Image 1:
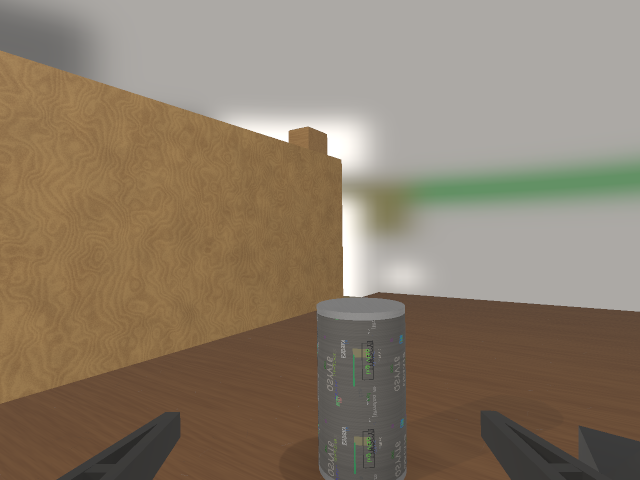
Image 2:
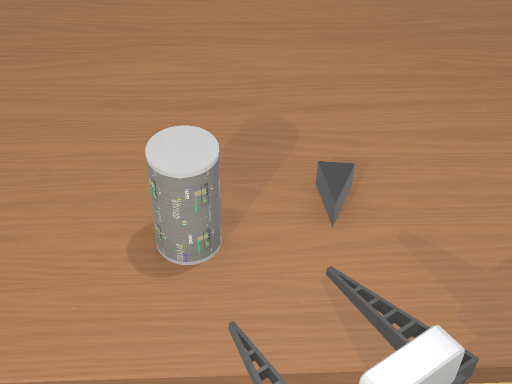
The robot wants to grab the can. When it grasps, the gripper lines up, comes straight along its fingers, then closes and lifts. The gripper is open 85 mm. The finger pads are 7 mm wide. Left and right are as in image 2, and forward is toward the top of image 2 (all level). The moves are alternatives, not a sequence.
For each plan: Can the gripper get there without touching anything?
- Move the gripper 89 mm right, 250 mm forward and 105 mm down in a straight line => No.
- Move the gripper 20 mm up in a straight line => Yes.
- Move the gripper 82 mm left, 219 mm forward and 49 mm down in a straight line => No.
